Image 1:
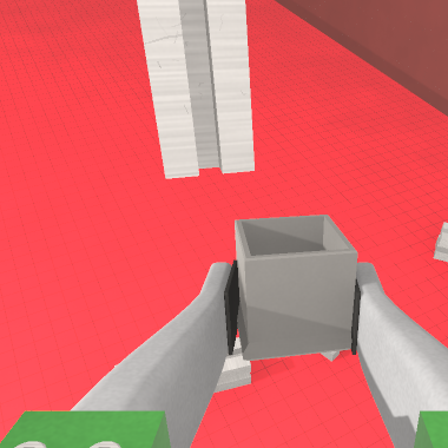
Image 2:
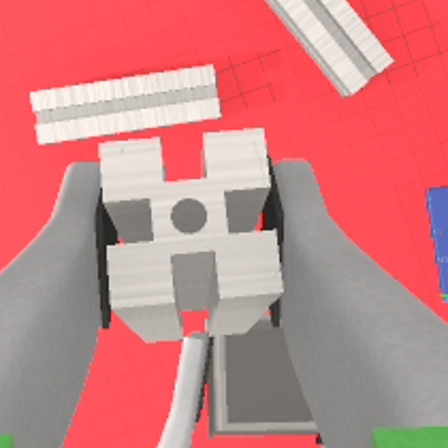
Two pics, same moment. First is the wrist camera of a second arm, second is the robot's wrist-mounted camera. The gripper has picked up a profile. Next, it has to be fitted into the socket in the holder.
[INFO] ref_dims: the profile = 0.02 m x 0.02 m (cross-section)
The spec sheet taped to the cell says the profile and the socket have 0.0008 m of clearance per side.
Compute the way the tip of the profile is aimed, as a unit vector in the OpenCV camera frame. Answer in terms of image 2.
[0.01, 0.23, 0.97]

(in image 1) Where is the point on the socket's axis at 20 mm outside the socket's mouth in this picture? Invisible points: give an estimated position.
(291, 145)

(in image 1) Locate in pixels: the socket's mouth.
(291, 233)

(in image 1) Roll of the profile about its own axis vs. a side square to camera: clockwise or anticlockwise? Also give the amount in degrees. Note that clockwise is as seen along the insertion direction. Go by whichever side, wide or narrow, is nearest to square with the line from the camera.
anticlockwise, 5°

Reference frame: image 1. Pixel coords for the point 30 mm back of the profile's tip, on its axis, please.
(190, 18)

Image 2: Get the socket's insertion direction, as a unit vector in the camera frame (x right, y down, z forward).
[-0.02, 0.26, 0.96]

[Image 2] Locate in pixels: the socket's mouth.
(276, 370)

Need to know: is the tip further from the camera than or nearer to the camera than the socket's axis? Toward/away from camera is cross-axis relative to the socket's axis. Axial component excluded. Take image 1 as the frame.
further

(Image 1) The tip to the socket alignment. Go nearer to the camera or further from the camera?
nearer

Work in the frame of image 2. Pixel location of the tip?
(191, 287)

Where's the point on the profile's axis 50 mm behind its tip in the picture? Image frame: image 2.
(189, 245)

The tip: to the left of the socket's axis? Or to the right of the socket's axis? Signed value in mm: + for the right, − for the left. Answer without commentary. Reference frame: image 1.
-19.5

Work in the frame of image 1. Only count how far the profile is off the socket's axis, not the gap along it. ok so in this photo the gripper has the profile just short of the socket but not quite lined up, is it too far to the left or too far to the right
too far to the left

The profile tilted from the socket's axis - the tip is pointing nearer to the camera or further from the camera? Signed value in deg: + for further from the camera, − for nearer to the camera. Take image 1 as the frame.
2

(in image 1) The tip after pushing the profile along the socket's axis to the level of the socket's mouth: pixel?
(210, 216)

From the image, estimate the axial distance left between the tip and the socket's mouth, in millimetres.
13.4 mm

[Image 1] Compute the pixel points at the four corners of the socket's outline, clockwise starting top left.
(240, 221), (324, 216), (349, 248), (250, 255)

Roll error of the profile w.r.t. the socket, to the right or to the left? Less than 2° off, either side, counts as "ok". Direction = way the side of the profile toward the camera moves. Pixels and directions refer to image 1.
right

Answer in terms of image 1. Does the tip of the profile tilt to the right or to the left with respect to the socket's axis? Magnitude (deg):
right, 1°

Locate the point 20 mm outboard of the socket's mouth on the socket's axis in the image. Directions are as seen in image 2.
(289, 363)

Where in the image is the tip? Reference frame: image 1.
(206, 163)

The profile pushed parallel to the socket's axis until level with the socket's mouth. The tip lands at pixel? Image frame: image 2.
(189, 297)

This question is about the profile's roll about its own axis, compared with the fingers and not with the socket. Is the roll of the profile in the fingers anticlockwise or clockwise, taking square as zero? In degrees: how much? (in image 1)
anticlockwise, 5°

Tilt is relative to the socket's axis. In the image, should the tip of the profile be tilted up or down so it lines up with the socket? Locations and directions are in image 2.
down

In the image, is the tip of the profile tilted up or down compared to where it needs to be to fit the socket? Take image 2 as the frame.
up
